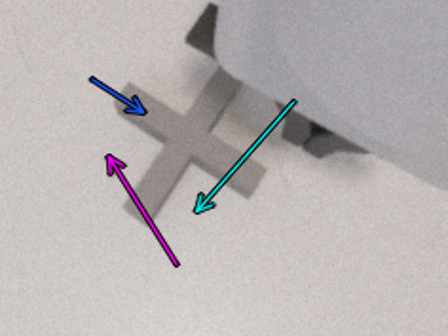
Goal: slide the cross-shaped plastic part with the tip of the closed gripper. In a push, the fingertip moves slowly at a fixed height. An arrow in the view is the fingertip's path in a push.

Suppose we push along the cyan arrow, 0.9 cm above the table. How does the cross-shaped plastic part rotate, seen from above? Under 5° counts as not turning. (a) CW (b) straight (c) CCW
a
